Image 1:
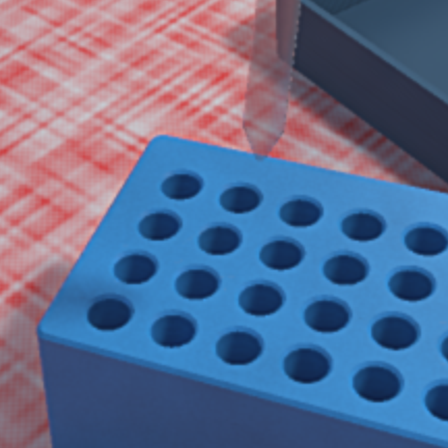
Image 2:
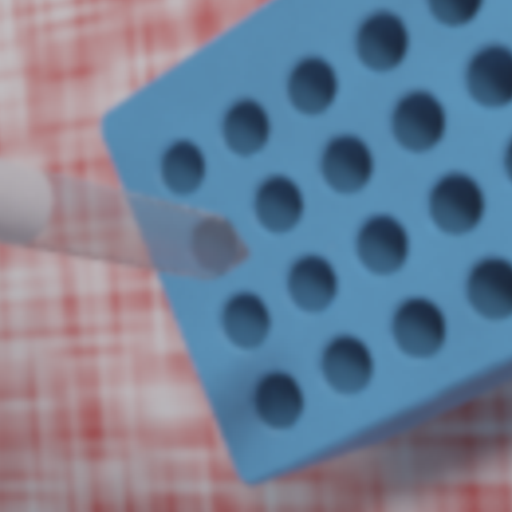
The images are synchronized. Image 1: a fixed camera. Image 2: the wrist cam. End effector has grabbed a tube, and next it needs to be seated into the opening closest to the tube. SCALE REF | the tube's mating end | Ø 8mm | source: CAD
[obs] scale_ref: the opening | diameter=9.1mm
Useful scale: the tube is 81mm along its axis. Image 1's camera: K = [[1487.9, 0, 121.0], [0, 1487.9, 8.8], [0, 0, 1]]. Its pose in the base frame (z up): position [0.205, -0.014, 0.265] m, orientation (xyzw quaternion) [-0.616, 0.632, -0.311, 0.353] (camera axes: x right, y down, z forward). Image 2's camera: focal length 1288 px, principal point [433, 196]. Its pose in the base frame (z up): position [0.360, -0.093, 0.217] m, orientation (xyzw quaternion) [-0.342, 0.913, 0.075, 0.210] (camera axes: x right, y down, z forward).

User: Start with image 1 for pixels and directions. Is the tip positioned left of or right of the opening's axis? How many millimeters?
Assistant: 0.4 mm right

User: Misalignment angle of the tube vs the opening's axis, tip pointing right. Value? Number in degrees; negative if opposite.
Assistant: -6.3

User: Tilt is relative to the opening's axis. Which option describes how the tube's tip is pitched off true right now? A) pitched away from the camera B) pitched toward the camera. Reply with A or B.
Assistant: B

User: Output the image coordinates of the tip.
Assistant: [259, 157]

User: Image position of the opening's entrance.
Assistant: [260, 297]

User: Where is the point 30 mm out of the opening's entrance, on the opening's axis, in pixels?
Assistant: [258, 187]

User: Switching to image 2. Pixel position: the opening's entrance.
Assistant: [379, 246]

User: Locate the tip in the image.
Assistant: [243, 254]

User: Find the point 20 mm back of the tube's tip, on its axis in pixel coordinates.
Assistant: [144, 232]

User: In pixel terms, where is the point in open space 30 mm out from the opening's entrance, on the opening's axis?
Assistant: [273, 252]

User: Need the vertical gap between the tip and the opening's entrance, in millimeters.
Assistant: 37.6

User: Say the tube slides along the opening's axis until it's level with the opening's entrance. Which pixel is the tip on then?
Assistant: [382, 246]

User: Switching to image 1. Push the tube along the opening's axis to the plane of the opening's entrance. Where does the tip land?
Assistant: [261, 298]

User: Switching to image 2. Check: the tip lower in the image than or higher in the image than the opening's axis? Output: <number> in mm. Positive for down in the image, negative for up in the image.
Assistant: 0.0
